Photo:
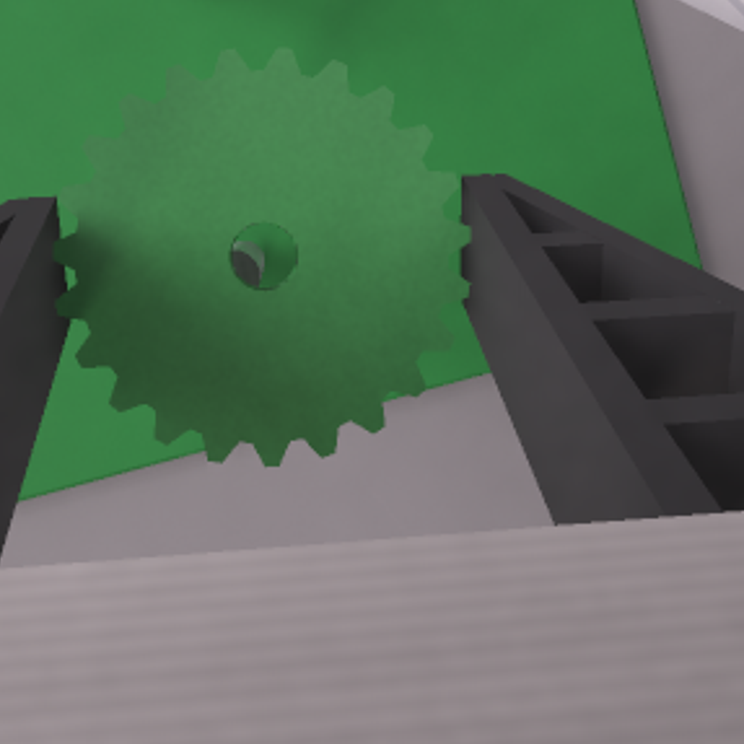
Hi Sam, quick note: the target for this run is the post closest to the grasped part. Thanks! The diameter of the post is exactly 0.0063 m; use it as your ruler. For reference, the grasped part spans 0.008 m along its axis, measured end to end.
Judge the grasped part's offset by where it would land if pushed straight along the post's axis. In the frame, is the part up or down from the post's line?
It's up from the line in the frame.
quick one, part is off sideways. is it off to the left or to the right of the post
to the right
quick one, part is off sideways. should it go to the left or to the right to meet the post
to the left
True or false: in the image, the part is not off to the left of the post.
True
